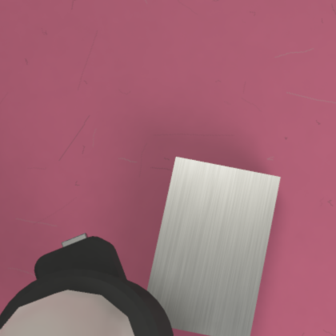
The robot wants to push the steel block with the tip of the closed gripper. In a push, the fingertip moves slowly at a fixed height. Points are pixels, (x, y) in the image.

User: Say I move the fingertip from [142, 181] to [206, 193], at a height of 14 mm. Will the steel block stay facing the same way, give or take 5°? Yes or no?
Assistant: No
